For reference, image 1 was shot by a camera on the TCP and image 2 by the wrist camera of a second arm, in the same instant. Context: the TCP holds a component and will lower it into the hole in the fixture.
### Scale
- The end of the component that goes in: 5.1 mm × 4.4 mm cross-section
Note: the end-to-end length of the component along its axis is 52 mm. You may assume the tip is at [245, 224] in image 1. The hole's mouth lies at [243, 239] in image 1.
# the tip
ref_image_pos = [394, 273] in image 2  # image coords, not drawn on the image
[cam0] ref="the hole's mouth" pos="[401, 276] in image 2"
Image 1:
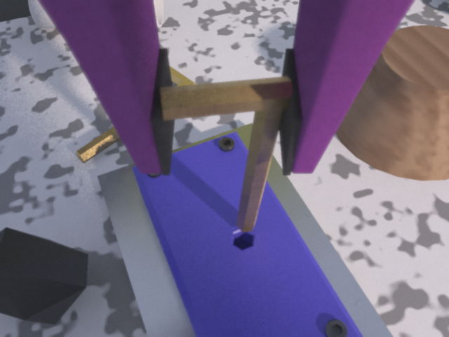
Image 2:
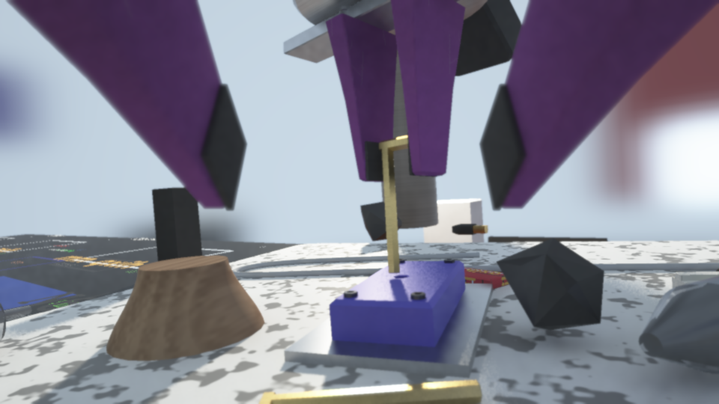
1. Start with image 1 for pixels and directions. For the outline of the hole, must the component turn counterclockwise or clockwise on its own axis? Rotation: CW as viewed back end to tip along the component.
counterclockwise
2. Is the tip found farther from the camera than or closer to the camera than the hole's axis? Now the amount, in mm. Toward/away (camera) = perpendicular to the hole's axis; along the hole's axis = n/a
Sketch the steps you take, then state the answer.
Image 1: tip at [245, 224], hole at [243, 239]
Image 2: tip at [394, 273], hole at [401, 276]
Let g be the gap along the axis, d the offset away from image 1's camera, and s the offset to the right in image 1
s ≈ 0.6 mm
In image 1 it looks 3.7 mm out along the axis: 0.48 g + 0.88 d - 0.01 s = 3.7
In image 2 it looks 1.4 mm out along the axis: 0.98 g - 0.15 d + 0.14 s = 1.4
Solving: g = 1.8 mm, d = 3.2 mm
Answer: 3.2 mm farther
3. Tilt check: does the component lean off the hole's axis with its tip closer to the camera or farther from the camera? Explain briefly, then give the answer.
If it were straight, the component would be seen about 30° from end-on
It's seen about 25° from end-on
Its back end leans 30 - 25 = 5° closer to the camera, so its tip points farther from the camera
Answer: farther
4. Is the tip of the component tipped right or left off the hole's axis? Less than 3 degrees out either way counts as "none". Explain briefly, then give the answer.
Tip at [245, 224]
50 mm back along its center line: [273, 92]
If it were straight, that would be at [247, 68]
The difference has a component of 25.1 px right
At about 6.25 px/mm, that's 25.1 / 6.25 = 4.0 mm
Its back end leans asin(4.0 / 50) = 5° that way, so its tip points left
Answer: left
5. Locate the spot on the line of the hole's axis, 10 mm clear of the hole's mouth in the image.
[243, 218]
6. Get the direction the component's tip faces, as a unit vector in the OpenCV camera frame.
[-0.05, 0.52, 0.85]
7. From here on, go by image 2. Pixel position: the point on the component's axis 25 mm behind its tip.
[390, 208]
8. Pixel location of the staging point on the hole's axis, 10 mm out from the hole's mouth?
[399, 250]
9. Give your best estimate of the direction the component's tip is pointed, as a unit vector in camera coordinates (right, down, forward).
[0.05, 0.99, -0.09]
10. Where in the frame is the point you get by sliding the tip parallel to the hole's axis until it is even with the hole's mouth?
[394, 277]
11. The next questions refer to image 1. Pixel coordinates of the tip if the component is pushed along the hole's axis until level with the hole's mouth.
[245, 228]
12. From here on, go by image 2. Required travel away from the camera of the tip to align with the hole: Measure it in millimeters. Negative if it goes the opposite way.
+2.0
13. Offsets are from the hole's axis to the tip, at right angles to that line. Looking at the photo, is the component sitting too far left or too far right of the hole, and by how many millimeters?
Too far left, 2.7 mm
